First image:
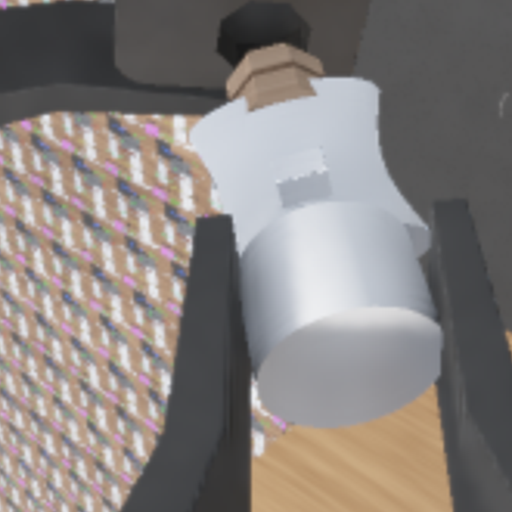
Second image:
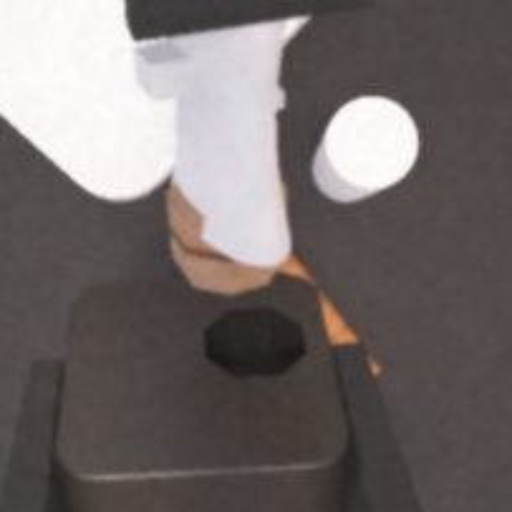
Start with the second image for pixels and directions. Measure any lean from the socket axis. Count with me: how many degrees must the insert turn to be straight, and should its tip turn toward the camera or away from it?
4 degrees, away from the camera.
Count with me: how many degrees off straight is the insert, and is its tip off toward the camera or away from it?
4 degrees, toward the camera.
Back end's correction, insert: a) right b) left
a
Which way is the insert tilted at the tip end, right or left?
Right
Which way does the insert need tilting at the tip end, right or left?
Left
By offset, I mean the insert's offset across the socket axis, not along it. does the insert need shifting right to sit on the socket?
yes
